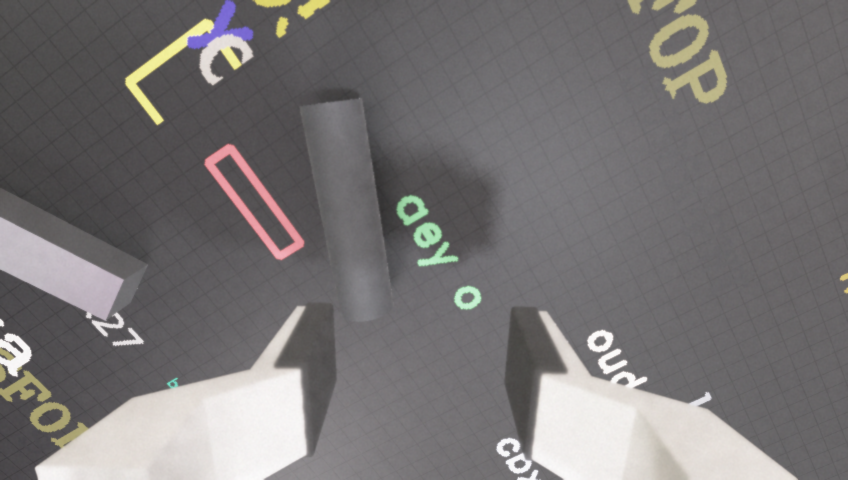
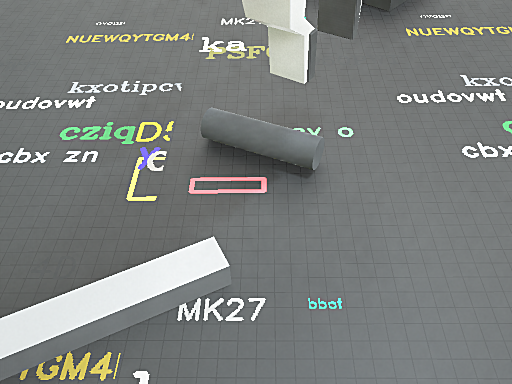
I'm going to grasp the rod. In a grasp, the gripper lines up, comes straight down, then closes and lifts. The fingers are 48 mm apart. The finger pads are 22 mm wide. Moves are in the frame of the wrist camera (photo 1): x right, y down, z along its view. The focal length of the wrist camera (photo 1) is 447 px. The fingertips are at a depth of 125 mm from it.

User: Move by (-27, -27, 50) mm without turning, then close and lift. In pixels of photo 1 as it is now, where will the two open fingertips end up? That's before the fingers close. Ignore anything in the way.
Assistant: (291, 243) and (414, 246)

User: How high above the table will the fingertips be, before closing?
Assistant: 11 mm

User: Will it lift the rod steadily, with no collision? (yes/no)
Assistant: yes
